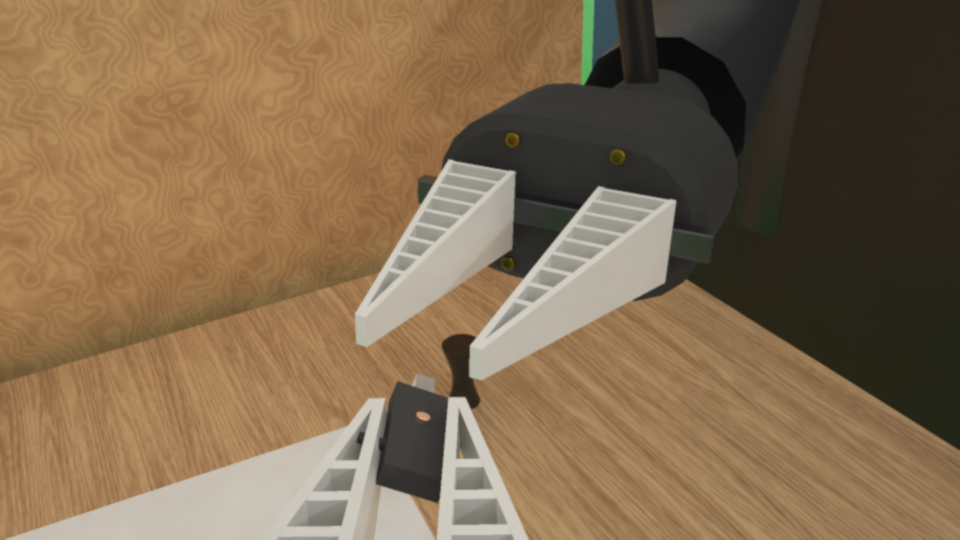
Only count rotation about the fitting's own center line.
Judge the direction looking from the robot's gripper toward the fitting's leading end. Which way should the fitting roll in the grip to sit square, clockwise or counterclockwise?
counterclockwise
